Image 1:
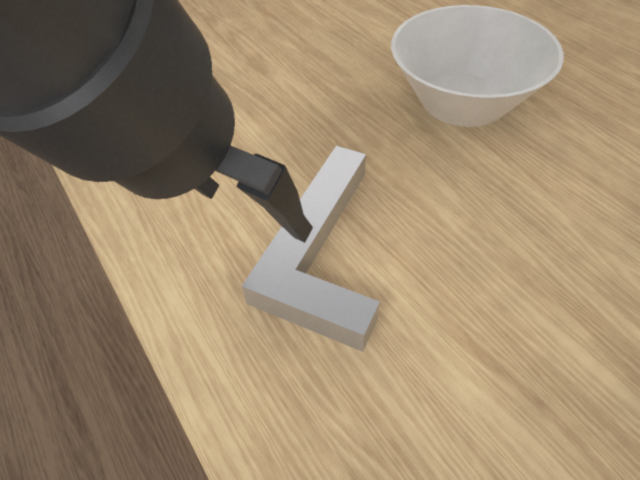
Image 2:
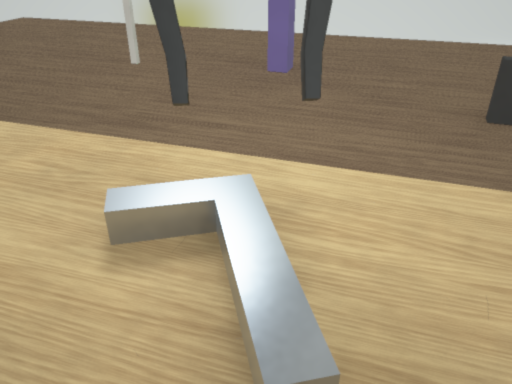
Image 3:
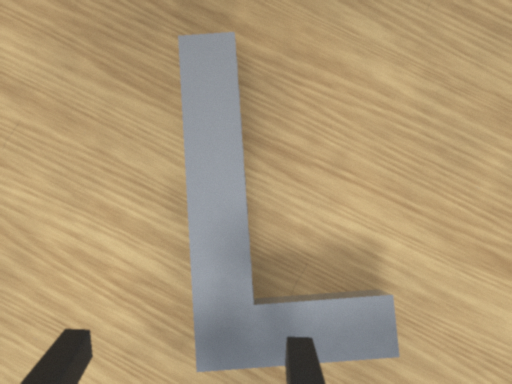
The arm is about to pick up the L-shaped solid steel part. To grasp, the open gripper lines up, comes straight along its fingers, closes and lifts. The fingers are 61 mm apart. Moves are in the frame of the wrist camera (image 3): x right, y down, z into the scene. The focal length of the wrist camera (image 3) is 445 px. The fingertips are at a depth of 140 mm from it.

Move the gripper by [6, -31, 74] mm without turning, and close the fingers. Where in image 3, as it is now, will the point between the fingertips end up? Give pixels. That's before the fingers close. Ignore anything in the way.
[224, 228]

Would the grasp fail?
No
